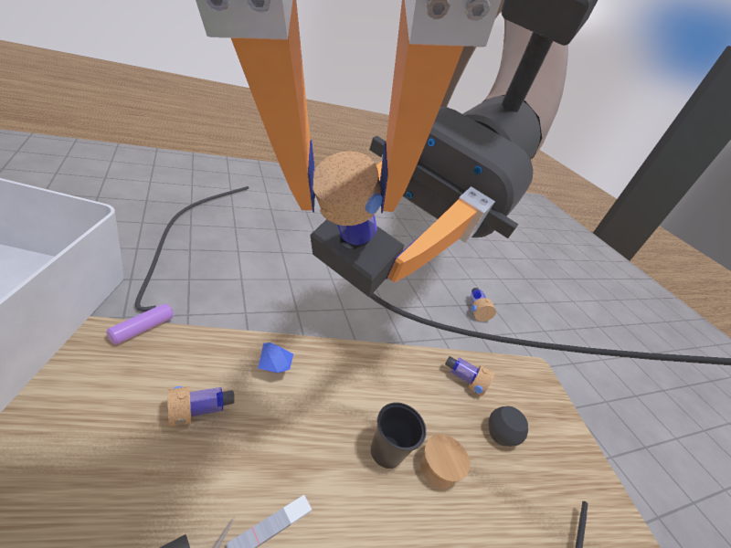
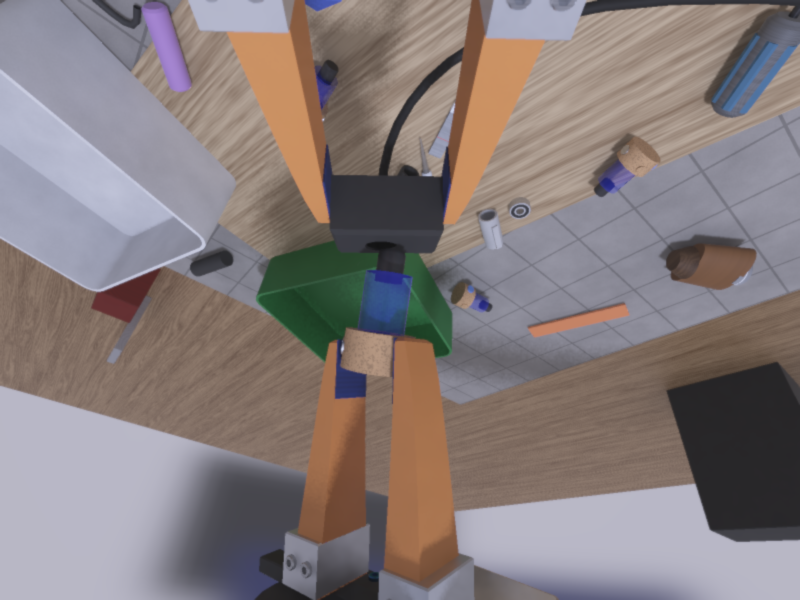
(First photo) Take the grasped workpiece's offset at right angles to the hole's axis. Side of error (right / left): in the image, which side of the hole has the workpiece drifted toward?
Right

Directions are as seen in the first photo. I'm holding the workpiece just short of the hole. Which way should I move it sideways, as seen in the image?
Left.

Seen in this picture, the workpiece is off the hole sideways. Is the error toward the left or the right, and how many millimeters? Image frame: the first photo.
Toward the right, 4.3 mm

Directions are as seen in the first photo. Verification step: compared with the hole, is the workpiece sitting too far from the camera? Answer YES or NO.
NO

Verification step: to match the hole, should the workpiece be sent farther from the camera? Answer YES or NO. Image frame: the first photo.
YES

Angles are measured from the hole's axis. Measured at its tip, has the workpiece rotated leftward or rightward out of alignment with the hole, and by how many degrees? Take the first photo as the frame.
Rightward, 11°

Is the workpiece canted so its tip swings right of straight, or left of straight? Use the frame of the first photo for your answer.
Right

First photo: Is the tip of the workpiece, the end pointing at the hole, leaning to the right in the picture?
Yes
